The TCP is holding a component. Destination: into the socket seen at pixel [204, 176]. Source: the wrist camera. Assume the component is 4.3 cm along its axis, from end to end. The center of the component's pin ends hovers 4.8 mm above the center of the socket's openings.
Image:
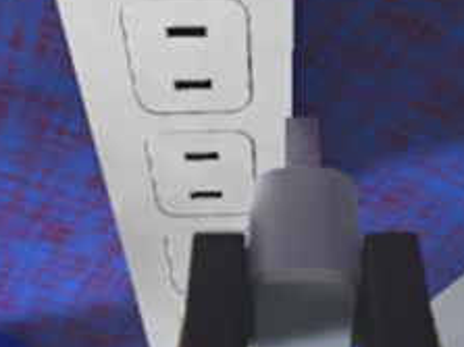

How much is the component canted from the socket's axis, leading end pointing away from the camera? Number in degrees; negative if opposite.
1.1

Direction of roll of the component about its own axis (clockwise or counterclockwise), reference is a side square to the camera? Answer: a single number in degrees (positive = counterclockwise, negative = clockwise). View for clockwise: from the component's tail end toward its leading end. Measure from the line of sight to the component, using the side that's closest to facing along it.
-2.2

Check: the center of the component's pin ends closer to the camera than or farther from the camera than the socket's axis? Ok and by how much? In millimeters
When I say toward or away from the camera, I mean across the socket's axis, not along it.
15.3 mm closer

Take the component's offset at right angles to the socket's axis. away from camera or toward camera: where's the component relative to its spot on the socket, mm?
toward camera, 15.3 mm

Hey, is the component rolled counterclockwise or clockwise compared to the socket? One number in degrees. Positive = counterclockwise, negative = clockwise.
-0.6

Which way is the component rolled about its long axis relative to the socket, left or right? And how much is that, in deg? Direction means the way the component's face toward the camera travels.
0.6° right

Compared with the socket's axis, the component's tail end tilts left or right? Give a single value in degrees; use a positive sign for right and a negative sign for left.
-2.1

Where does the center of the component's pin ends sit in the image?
[300, 142]

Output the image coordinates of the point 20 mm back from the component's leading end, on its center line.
[302, 220]

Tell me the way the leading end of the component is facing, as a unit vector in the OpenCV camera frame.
[0.01, -0.76, 0.65]

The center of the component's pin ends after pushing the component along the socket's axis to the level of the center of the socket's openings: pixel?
[299, 125]

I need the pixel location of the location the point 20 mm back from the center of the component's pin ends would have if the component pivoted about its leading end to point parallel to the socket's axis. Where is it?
[306, 221]

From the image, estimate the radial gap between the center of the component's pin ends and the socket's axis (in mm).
25.3
